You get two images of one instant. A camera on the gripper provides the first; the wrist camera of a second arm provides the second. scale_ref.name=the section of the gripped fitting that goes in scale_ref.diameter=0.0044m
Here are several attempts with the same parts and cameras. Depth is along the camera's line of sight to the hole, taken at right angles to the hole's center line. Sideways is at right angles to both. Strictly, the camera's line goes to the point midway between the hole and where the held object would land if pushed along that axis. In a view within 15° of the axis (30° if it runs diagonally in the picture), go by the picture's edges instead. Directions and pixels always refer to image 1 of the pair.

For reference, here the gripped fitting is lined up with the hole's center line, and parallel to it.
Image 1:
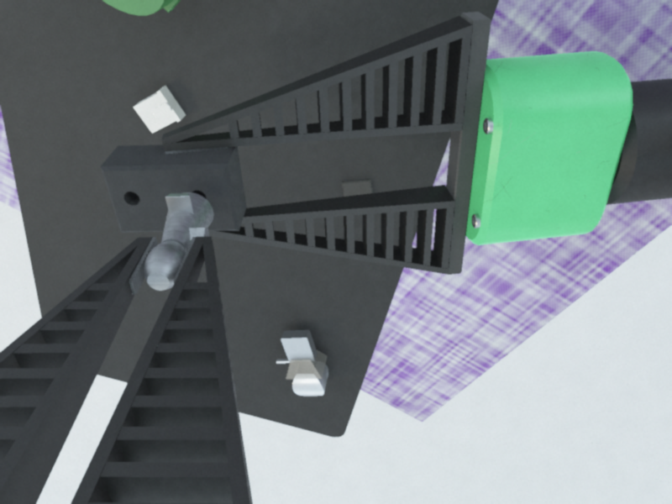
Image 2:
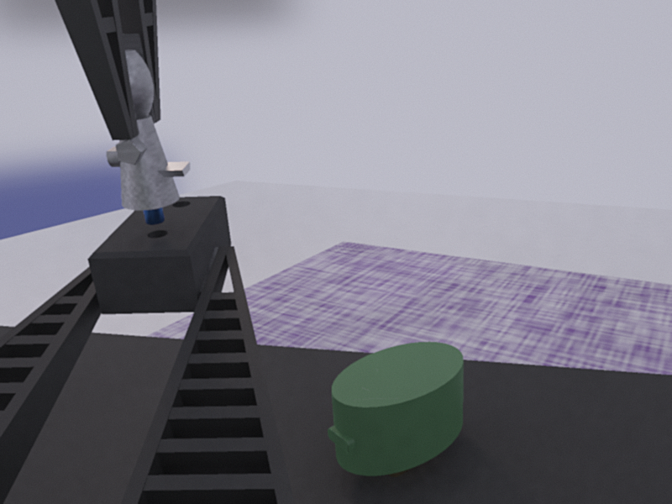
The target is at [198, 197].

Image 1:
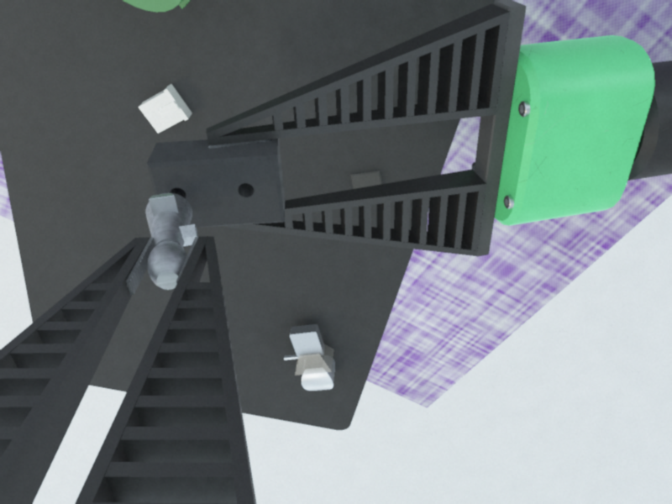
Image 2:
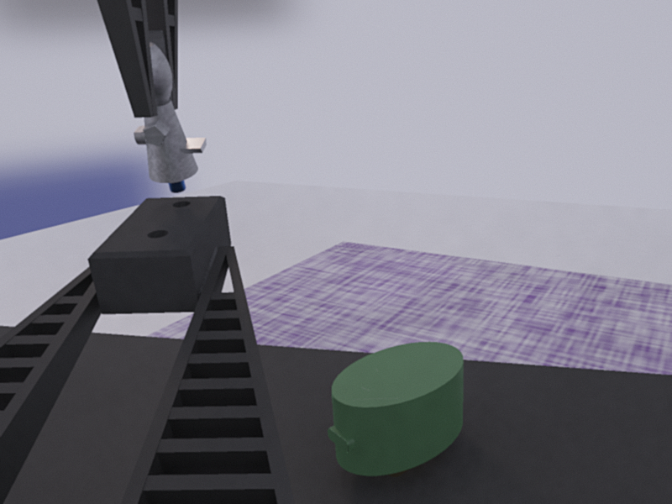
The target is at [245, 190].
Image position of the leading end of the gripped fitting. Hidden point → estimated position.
[169, 203]

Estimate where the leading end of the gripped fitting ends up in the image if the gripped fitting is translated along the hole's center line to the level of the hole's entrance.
[171, 197]

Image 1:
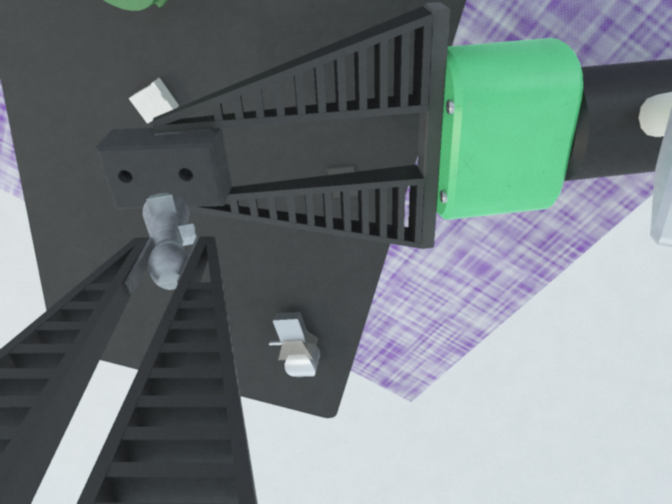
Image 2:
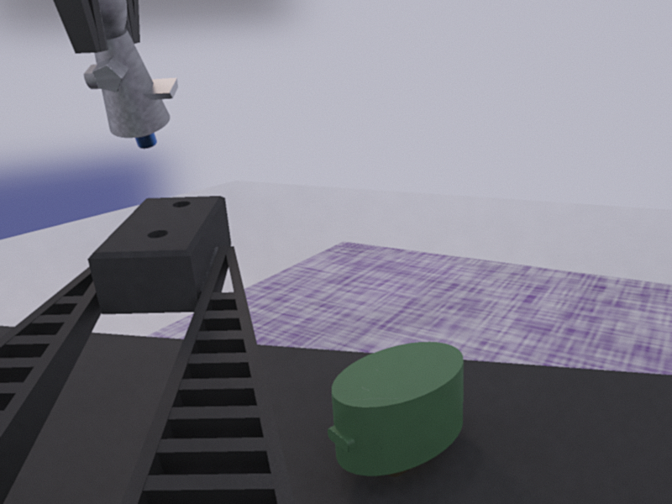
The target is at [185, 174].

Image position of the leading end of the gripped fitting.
[165, 203]

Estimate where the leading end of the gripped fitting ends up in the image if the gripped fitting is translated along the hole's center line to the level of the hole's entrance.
[184, 170]

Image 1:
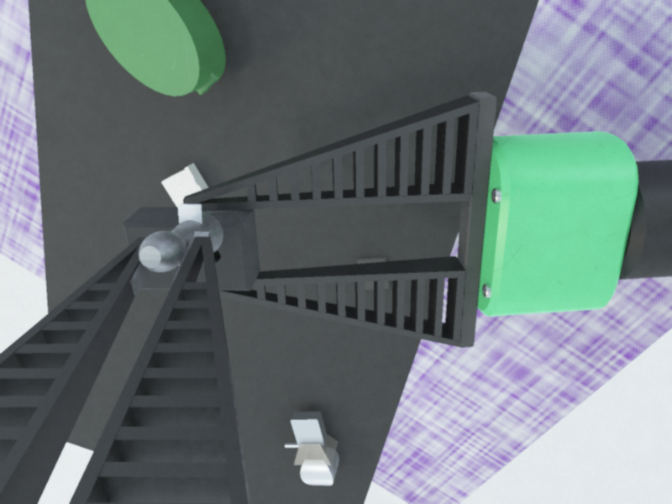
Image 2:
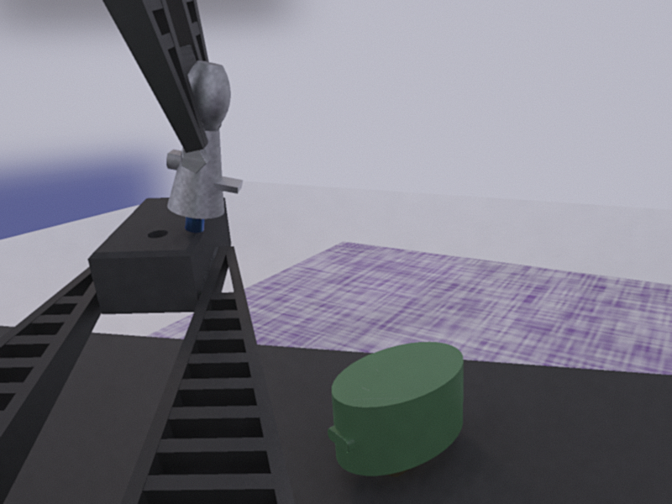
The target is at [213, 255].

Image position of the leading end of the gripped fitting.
[208, 230]

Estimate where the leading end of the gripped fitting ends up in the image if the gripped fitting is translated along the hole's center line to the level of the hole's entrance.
[209, 229]

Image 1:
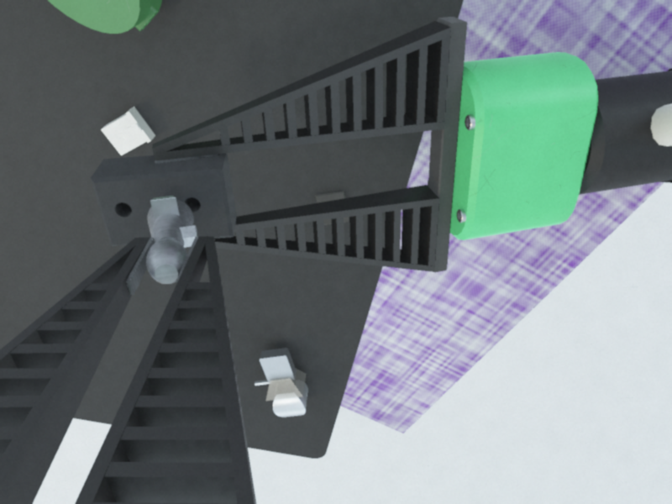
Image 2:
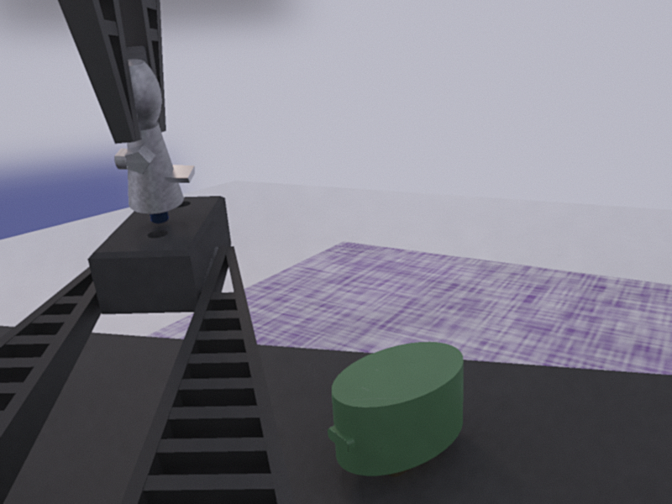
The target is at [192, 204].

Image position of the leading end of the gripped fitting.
[171, 211]

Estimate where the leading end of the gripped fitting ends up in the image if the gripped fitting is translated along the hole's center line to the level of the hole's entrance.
[172, 209]

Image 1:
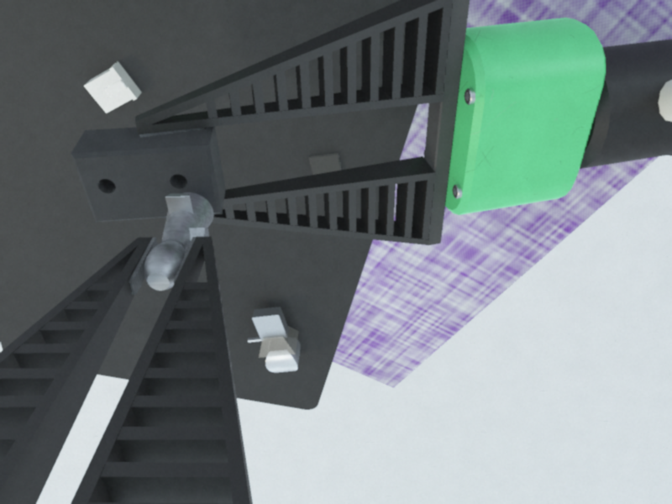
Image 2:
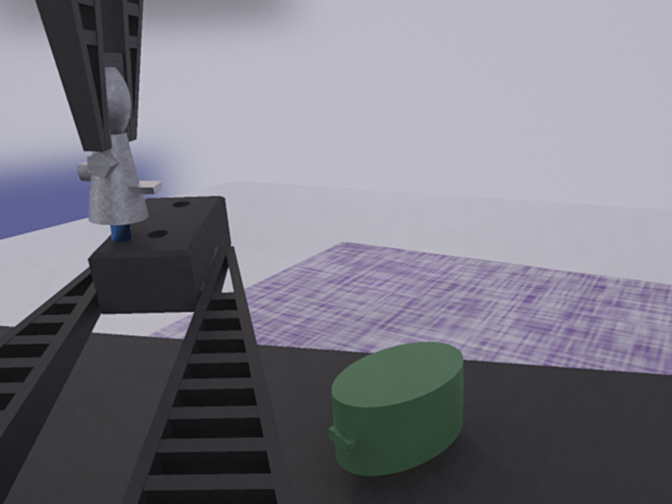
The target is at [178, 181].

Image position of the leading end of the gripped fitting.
[195, 202]

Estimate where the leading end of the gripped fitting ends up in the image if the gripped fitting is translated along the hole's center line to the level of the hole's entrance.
[195, 201]
